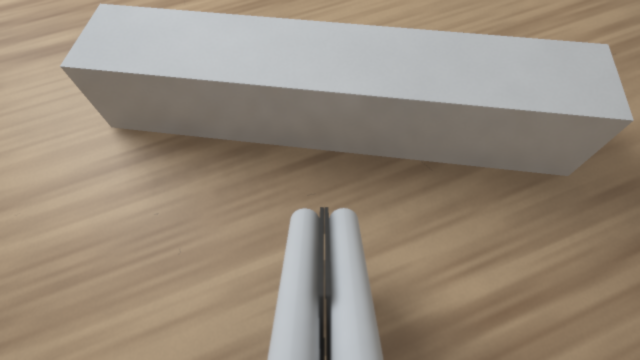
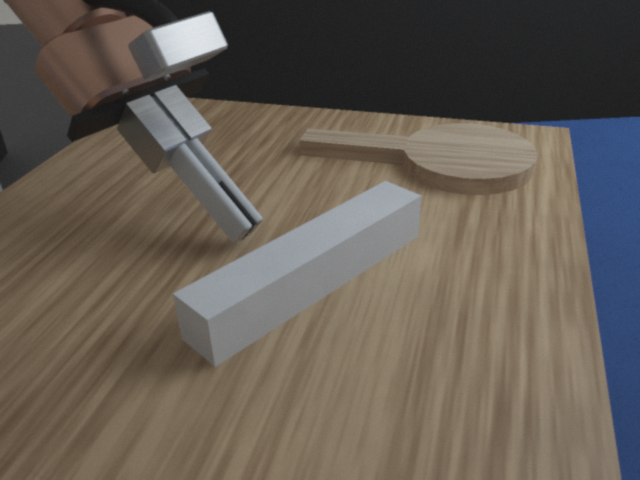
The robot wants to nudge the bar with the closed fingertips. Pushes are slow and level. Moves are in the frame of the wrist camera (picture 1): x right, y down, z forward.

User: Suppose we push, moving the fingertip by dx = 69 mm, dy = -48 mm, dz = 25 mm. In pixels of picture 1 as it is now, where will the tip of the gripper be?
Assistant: (518, 94)

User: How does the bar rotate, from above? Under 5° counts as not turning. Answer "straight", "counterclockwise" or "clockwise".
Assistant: counterclockwise

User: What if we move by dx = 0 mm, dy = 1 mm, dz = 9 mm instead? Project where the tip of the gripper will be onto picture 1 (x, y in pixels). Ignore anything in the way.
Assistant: (324, 240)

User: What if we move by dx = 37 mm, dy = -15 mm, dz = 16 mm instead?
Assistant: (437, 187)
